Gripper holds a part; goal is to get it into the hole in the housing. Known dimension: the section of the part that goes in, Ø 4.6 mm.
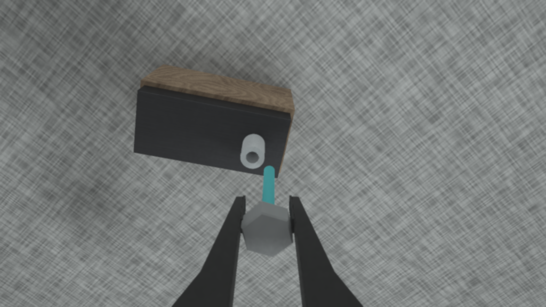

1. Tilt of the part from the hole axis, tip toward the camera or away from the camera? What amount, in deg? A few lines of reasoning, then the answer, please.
Tip at (269, 170)
30 mm back along its center line: (268, 207)
If it were straight, that would be at (269, 207)
The difference has a component of 0.3 px toward the camera
At about 2.42 px/mm, that's 0.3 / 2.42 = 0.1 mm
Its back end leans asin(0.1 / 30) = 0° that way
Answer: 0 degrees
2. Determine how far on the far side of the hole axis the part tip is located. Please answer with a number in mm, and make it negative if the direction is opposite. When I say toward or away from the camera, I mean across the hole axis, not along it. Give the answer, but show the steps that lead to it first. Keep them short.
Tip at (269, 170), hole at (252, 157)
Gap along the axis ≈ 6.6 mm
Pushed straight in, it lands at (269, 164)
Its miss has a component of 5.5 px away from the camera
Scale that way ≈ 2.05 px/mm
Offset = 5.5 / 2.05 = 2.7 mm
Answer: 2.7
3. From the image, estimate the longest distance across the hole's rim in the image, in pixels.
13 px
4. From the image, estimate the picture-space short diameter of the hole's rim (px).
12 px
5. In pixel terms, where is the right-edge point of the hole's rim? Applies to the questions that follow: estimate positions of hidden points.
(258, 158)
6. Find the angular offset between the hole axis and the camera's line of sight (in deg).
24 degrees
